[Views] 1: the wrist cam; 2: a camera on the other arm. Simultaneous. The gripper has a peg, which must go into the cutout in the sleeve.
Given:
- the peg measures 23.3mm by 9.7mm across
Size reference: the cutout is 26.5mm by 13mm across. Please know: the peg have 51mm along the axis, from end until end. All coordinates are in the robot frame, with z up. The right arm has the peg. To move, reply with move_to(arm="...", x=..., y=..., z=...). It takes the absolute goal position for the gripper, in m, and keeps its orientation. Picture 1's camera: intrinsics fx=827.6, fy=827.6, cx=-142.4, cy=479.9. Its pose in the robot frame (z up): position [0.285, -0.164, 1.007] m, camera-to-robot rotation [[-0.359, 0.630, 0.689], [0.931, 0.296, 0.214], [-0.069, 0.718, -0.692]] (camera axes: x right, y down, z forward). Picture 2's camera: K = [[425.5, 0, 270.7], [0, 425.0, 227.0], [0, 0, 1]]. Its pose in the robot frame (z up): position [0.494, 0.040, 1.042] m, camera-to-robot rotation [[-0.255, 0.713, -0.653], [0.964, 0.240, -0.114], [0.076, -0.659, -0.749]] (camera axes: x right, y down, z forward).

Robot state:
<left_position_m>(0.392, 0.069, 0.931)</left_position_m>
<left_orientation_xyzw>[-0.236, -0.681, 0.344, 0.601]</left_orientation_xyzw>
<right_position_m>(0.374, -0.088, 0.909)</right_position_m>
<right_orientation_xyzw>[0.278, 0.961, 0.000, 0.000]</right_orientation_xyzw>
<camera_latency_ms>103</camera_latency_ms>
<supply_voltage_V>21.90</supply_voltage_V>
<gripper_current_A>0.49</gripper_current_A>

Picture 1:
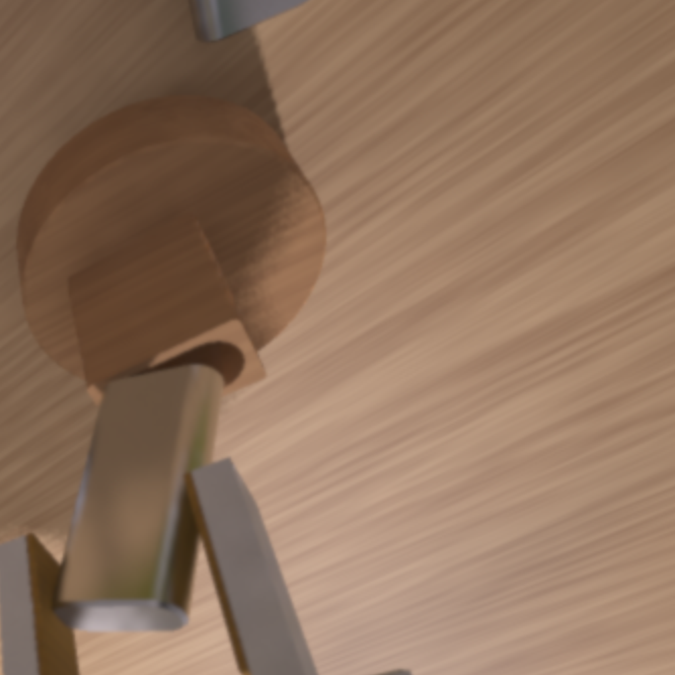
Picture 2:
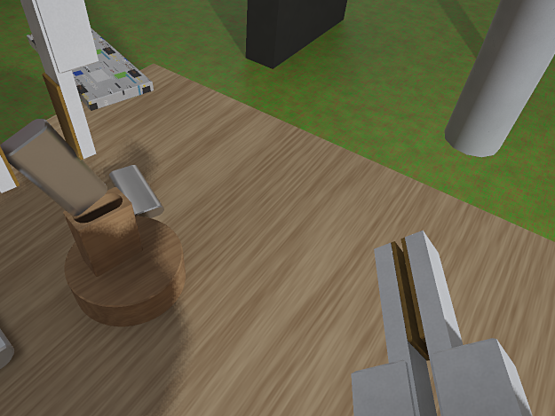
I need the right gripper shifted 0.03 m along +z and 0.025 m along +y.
move_to(arm="right", x=0.374, y=-0.063, z=0.939)

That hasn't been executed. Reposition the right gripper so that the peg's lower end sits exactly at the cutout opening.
move_to(arm="right", x=0.374, y=-0.084, z=0.905)
